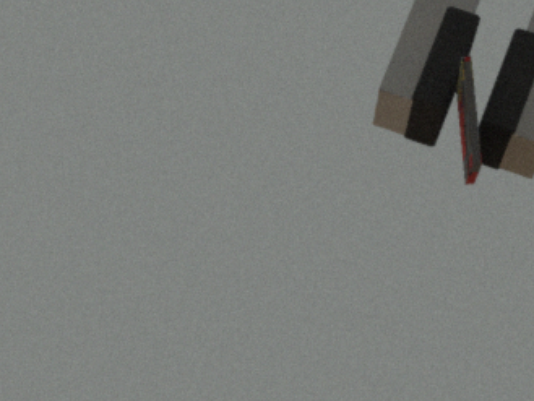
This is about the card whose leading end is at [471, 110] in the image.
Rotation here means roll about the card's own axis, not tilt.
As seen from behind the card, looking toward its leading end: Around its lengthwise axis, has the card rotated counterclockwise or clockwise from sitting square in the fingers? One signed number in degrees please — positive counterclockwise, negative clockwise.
-25.1
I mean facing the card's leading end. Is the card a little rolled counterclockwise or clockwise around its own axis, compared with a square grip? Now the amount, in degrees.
25.1° counterclockwise
